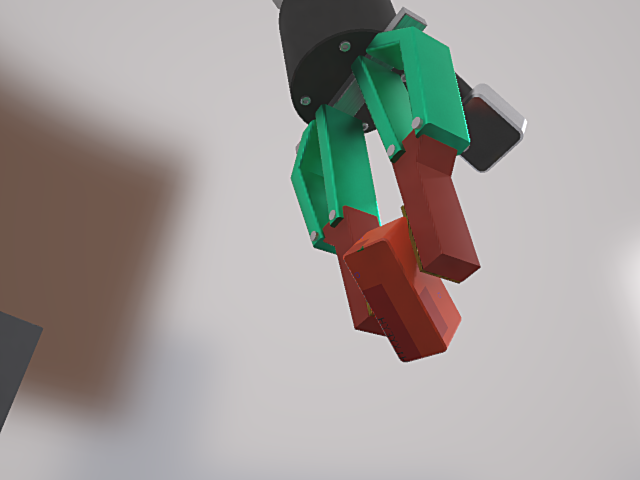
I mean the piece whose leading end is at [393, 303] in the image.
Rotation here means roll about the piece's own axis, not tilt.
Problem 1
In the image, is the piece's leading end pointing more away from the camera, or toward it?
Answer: toward

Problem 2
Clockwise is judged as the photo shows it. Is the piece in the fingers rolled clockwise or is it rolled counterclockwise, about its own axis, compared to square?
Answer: clockwise

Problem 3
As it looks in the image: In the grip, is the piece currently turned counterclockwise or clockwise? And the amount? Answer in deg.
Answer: 18.7° clockwise

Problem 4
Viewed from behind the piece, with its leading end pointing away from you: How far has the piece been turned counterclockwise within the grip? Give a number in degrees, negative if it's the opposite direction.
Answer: 18.7
